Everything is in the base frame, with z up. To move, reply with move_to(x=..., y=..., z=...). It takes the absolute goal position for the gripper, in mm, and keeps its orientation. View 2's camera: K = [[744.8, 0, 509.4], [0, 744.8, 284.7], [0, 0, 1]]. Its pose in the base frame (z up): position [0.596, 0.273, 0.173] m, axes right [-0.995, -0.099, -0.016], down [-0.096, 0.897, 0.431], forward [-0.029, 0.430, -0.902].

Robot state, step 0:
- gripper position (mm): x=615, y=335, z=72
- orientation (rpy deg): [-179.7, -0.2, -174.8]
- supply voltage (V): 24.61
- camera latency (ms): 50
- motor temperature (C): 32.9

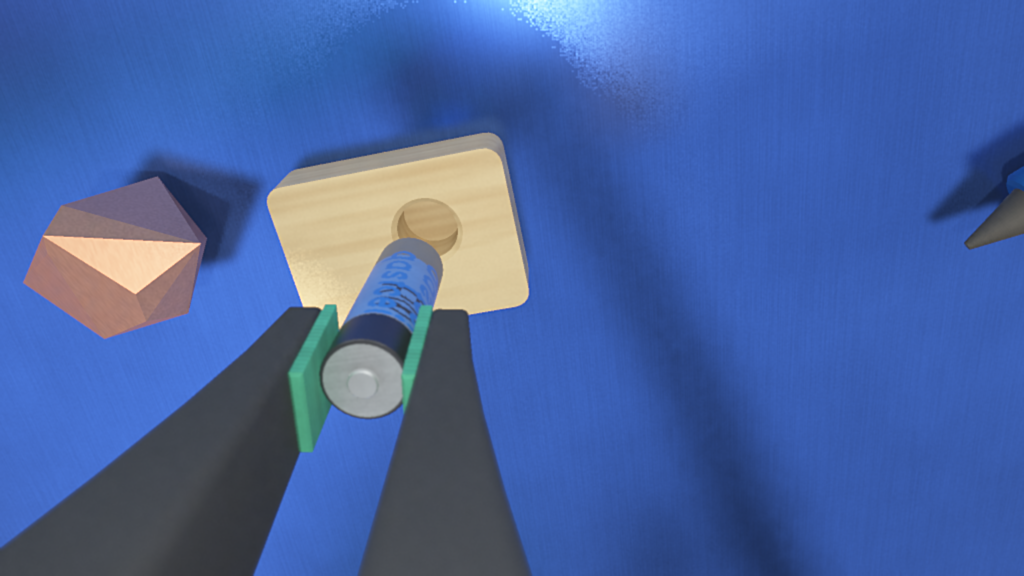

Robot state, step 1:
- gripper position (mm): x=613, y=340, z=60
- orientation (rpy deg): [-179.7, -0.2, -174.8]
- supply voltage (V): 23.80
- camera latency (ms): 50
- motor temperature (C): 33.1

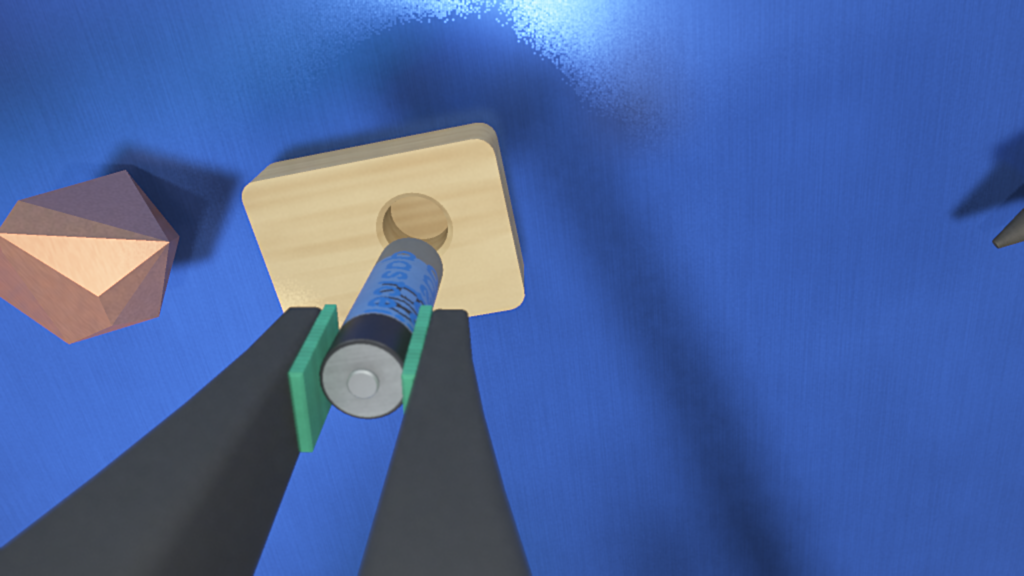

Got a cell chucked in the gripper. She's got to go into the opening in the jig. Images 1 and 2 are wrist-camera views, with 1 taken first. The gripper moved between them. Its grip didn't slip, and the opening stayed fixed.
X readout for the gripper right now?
613 mm
